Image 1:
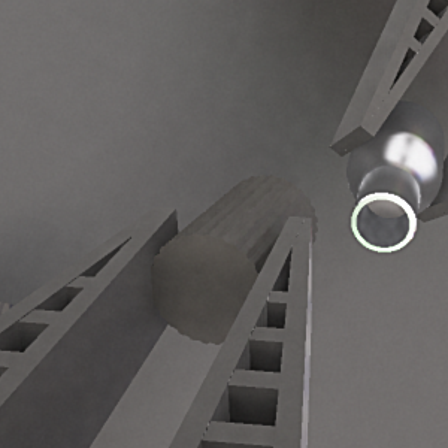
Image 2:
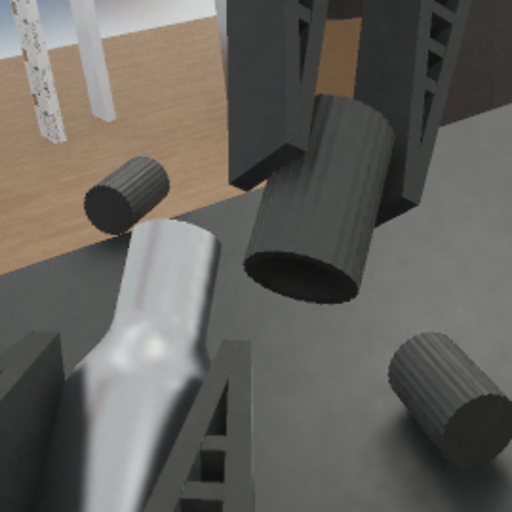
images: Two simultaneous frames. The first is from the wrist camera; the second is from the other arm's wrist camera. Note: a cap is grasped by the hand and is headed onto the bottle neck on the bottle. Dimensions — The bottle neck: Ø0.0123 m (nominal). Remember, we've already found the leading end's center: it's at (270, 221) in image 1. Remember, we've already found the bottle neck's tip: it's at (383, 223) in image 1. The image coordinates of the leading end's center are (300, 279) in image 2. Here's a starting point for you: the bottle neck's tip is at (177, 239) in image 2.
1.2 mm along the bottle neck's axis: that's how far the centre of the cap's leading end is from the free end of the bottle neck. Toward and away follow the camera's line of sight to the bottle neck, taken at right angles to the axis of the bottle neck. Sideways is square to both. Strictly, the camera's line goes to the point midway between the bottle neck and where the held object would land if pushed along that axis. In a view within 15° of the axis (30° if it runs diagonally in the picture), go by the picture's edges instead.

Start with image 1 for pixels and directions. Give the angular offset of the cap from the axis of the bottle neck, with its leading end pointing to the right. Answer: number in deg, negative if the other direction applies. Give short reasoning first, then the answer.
Leading end at (270, 221)
20 mm back along its center line: (227, 268)
If it were straight, that would be at (239, 277)
The difference has a component of 14.4 px to the left
At about 6.36 px/mm, that's 14.4 / 6.36 = 2.3 mm
Its back end leans asin(2.3 / 20) = 7° that way, so its leading end points to the right
Answer: 7
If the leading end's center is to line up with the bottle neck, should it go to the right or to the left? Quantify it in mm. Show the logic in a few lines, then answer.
Leading end at (270, 221), bottle neck at (383, 223)
Gap along the axis ≈ 1.2 mm
Pushed straight on, it lands at (271, 218)
Its miss has a component of 105.7 px to the left
Scale that way ≈ 5.39 px/mm
Offset = 105.7 / 5.39 = 19.6 mm
Answer: 19.6 mm right
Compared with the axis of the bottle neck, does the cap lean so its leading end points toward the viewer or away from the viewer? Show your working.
Leading end at (270, 221)
20 mm back along its center line: (227, 268)
If it were straight, that would be at (239, 277)
The difference has a component of 4.3 px toward the viewer
At about 5.31 px/mm, that's 4.3 / 5.31 = 0.8 mm
Its back end leans asin(0.8 / 20) = 2° that way, so its leading end points away from the viewer
Answer: away
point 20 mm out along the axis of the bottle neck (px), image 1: (370, 280)
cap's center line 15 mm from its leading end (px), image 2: (323, 194)
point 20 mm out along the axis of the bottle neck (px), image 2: (201, 118)
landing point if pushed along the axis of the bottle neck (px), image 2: (299, 286)
